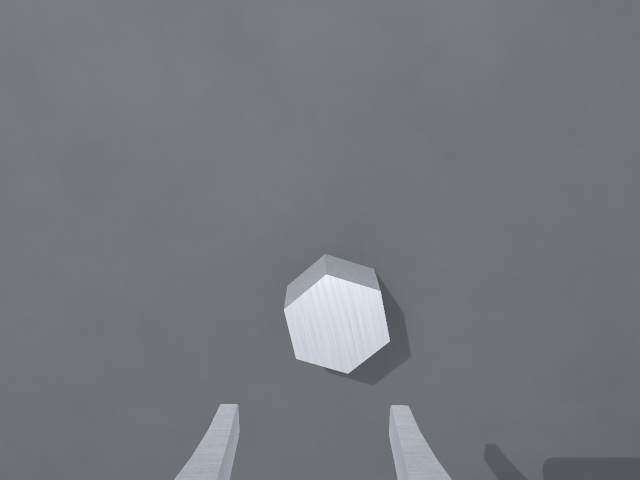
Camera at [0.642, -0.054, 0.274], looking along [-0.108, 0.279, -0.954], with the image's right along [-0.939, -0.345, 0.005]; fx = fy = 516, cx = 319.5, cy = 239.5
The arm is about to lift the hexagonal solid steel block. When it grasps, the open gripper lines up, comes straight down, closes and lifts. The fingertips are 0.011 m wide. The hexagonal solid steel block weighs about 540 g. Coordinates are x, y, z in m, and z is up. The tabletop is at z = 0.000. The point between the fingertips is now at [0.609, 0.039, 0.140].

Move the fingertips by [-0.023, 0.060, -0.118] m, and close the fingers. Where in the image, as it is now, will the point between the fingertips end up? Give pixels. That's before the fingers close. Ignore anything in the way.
[316, 383]

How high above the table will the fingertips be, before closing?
0.021 m

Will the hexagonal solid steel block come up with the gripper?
No.
